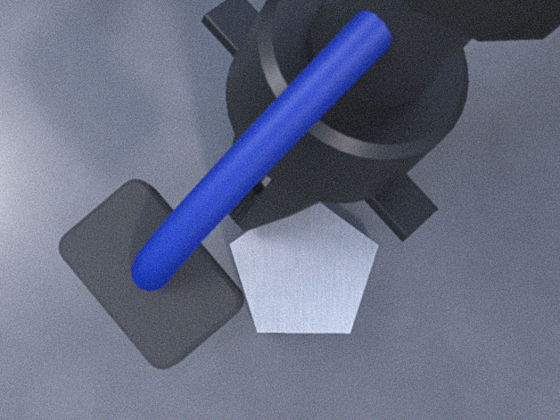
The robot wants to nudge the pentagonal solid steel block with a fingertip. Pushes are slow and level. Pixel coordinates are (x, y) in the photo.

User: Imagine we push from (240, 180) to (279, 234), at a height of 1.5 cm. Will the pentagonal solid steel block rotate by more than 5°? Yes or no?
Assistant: No
